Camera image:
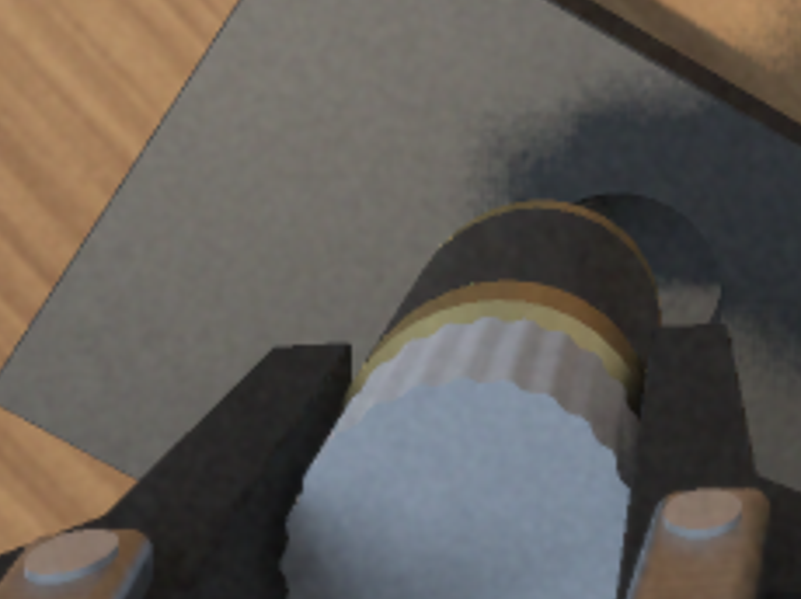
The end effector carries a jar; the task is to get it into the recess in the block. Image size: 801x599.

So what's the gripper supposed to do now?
Move the jar 7.5 mm right and 6.0 mm away from the camera. Then slide it straight in.

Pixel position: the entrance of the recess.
[614, 301]

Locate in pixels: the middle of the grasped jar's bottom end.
[538, 317]

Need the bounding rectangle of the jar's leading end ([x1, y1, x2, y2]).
[432, 215, 641, 420]

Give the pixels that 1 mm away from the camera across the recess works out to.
8.3

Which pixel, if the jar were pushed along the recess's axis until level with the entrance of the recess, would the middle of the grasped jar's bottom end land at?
[570, 237]

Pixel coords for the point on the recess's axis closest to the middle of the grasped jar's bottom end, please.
[591, 393]

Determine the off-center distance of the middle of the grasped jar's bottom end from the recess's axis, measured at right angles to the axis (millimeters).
9.6
